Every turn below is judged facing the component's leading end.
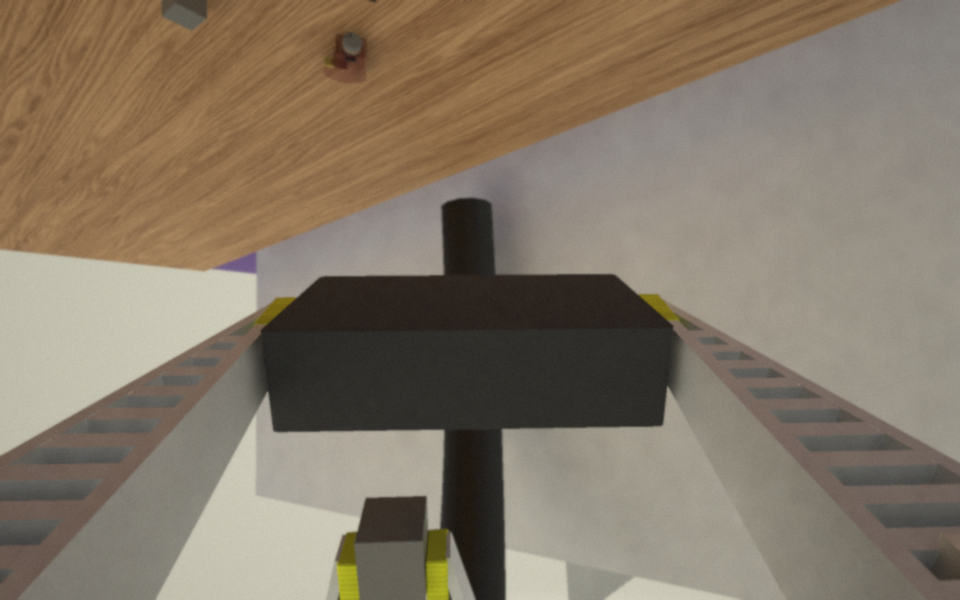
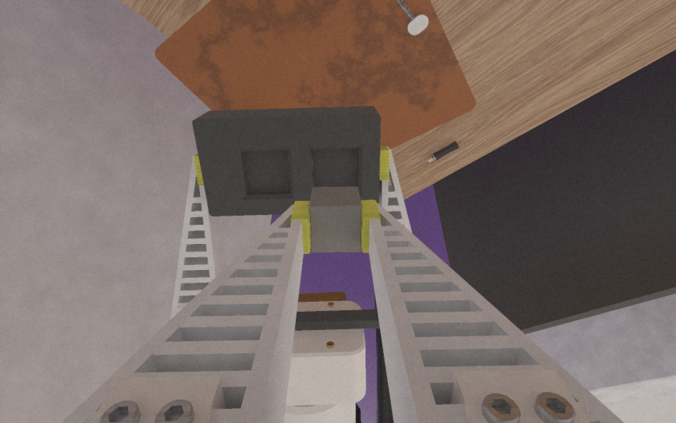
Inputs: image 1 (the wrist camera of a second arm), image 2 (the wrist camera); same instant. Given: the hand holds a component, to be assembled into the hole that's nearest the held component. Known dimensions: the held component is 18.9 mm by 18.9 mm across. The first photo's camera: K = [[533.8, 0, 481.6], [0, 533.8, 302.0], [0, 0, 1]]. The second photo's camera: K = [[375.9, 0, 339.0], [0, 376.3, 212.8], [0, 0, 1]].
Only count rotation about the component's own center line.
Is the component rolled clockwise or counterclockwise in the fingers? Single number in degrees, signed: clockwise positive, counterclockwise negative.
0.0
